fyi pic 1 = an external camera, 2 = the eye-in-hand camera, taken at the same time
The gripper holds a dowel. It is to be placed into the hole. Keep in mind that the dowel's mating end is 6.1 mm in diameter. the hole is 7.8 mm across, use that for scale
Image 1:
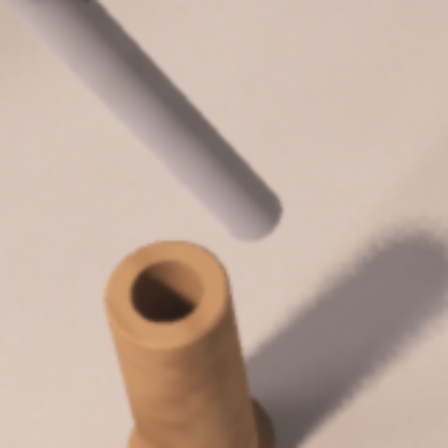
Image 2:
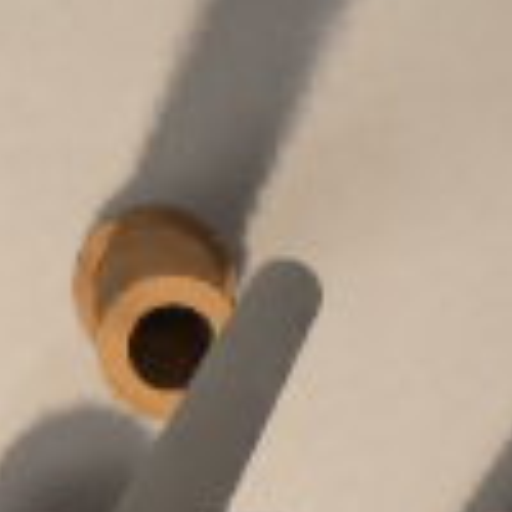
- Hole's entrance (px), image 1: (166, 291)
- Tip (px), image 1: (254, 215)
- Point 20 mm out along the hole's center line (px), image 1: (144, 189)
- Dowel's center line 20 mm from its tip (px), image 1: (171, 127)
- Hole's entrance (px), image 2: (172, 348)
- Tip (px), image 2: (284, 294)
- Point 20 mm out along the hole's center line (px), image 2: (185, 392)
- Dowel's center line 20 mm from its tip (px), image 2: (237, 386)
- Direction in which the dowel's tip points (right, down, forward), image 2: [0.25, -0.48, 0.84]
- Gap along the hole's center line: 10 mm
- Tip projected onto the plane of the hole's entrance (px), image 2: (271, 277)
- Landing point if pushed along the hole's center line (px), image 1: (263, 268)

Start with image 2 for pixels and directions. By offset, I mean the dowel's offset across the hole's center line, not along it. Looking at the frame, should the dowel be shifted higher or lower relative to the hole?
Lower

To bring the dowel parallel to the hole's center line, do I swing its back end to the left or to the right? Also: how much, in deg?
16° right

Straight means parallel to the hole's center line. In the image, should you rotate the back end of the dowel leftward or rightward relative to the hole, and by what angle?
Rightward, 16°

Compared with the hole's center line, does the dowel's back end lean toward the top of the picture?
No

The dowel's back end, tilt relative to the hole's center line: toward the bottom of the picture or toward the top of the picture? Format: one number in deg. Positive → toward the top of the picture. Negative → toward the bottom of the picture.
-11
